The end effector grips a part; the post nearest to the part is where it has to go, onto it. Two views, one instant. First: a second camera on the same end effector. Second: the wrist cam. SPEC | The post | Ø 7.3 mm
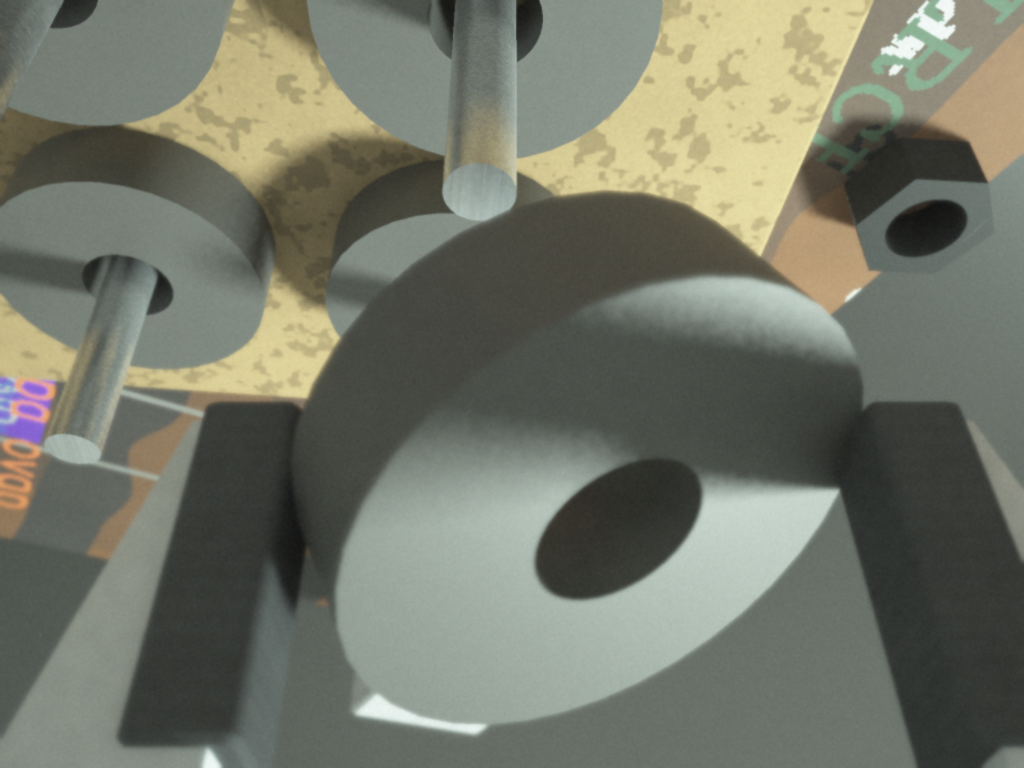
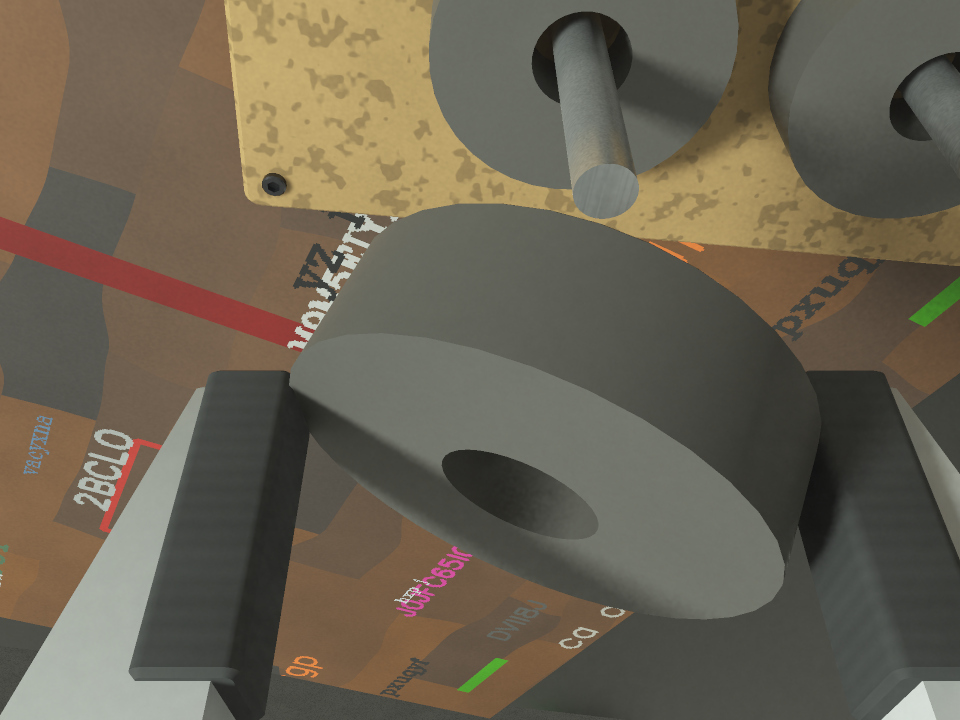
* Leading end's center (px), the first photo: (546, 427)
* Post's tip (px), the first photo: (479, 192)
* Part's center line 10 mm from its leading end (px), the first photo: (605, 510)
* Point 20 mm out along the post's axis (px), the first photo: (474, 348)
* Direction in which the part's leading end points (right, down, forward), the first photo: [-0.40, -0.58, 0.71]
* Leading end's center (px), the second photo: (571, 375)
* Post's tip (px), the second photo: (605, 192)
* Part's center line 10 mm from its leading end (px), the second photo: (529, 471)
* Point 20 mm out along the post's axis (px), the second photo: (628, 314)
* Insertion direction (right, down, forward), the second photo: [0.00, -0.72, 0.70]
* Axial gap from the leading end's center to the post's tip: 28.2 mm
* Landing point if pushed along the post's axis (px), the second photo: (551, 189)
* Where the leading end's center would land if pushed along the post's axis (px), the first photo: (540, 195)
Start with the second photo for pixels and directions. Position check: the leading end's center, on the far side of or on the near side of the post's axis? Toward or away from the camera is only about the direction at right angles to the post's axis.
Near side
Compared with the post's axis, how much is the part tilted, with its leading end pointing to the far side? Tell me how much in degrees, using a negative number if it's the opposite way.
-8
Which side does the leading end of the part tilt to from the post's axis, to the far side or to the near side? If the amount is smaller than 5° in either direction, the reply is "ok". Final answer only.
Near side
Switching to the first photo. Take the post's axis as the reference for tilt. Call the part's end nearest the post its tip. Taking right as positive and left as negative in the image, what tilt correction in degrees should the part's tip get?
24°
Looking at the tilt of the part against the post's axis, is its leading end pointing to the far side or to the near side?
Far side
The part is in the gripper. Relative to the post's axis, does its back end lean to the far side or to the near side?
Near side
